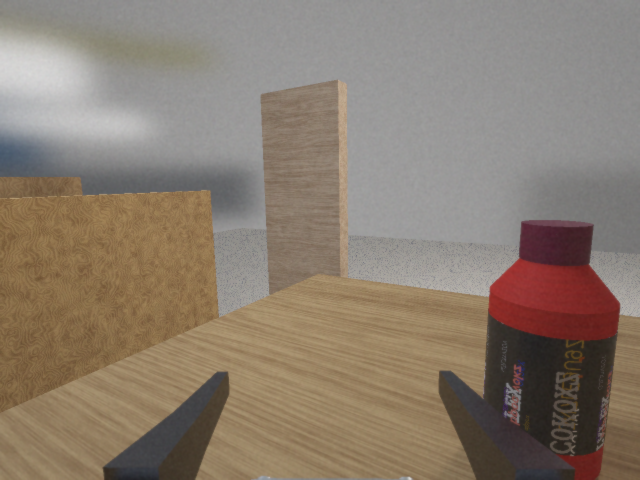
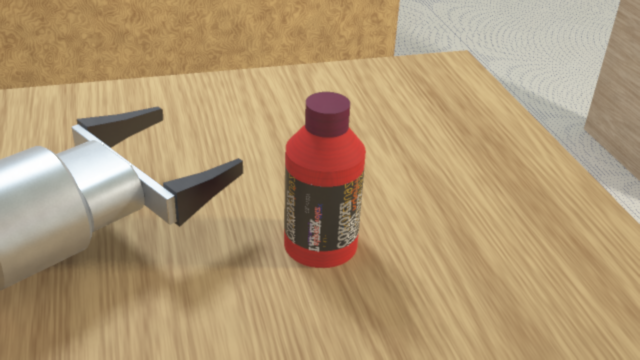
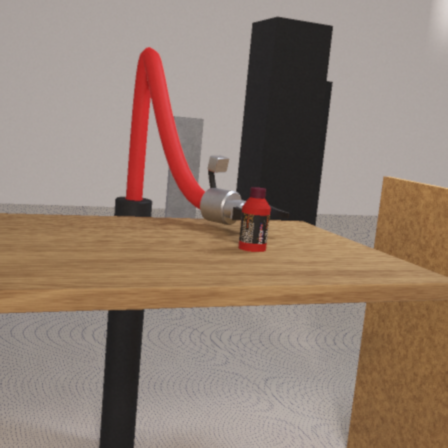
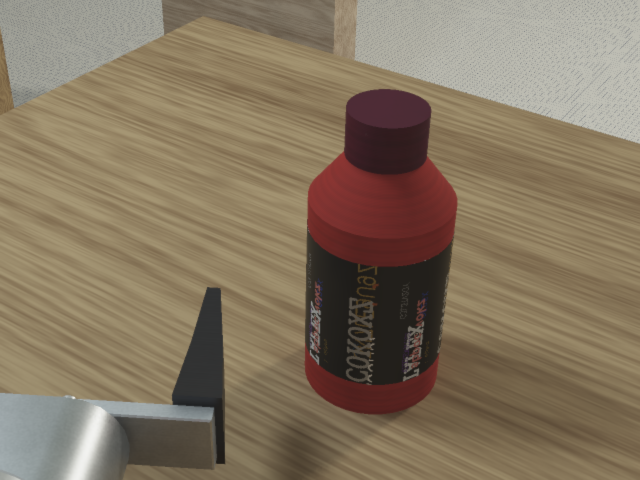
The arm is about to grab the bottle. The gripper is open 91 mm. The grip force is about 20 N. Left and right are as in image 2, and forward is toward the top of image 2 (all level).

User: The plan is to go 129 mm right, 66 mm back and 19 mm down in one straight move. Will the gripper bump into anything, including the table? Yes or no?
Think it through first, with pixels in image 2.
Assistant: Path of the gripper's tip: (199, 137) to (379, 219)
Height above the table: 49 mm to 30 mm
After 34 mm, a finger hits the bottle at (286, 180).
Answer: Yes
